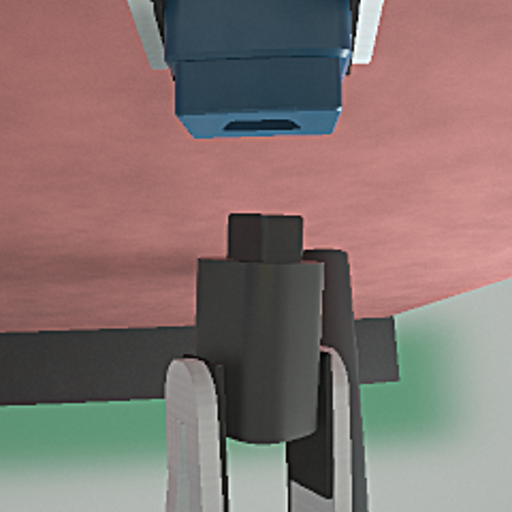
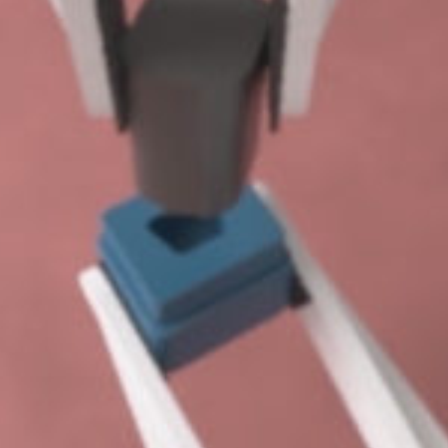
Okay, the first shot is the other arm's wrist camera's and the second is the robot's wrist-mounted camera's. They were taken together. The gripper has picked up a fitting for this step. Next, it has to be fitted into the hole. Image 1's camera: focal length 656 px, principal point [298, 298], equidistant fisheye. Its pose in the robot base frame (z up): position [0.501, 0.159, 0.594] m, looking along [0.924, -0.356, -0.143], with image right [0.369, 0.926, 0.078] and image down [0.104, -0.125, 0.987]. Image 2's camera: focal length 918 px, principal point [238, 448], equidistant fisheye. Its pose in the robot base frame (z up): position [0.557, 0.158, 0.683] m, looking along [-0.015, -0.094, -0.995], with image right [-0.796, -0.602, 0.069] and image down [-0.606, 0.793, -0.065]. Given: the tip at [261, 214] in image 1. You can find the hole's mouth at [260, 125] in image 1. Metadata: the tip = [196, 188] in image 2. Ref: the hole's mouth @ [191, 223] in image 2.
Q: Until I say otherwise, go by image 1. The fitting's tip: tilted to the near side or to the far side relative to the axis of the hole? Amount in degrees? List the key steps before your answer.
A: If it were straight, the fitting would be seen about 86° from end-on
It's seen about 88° from end-on
Its tail end leans 88 - 86 = 2° to the far side, so its tip points to the near side
So: 2° to the near side

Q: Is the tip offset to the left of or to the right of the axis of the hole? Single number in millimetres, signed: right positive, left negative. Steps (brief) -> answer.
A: Tip at [261, 214], hole at [260, 125]
Gap along the axis ≈ 12.8 mm
Pushed straight in, it lands at [259, 122]
Its miss has a component of 1.4 px left
Scale that way ≈ 7.2 px/mm
Offset = 1.4 / 7.2 = 0.2 mm
So: -0.2

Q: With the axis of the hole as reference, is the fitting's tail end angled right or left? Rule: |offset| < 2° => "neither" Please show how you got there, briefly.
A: Tip at [261, 214]
20 mm back along its center line: [256, 360]
If it were straight, that would be at [265, 361]
The difference has a component of 9.2 px left
At about 7.25 px/mm, that's 9.2 / 7.25 = 1.3 mm
Its tail end leans asin(1.3 / 20) = 4° that way, so its tip points right
So: Left

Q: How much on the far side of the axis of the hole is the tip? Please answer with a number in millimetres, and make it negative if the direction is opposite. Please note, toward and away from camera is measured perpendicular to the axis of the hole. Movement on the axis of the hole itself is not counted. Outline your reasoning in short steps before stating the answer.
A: Image 1: tip at [261, 214], hole at [260, 125]
Image 2: tip at [196, 188], hole at [191, 223]
Let g be the gap along the axis, d the offset away from image 1's camera, and s the offset to the right in image 1
s ≈ -0.2 mm
In image 1 it looks 12.1 mm out along the axis: 0.98 g + 0.2 d = 12.1
In image 2 it looks 4.5 mm out along the axis: 0.49 g + 0.8 d - 0.35 s = 4.5
Solving: g = 12.8 mm, d = -2.3 mm
So: -2.3

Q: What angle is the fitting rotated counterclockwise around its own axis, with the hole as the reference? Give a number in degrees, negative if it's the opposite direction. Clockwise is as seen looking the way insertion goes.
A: 43
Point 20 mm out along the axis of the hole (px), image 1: [264, 267]
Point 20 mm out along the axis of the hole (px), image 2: [184, 145]
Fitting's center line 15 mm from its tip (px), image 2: [197, 114]
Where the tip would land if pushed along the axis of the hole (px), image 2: [200, 235]
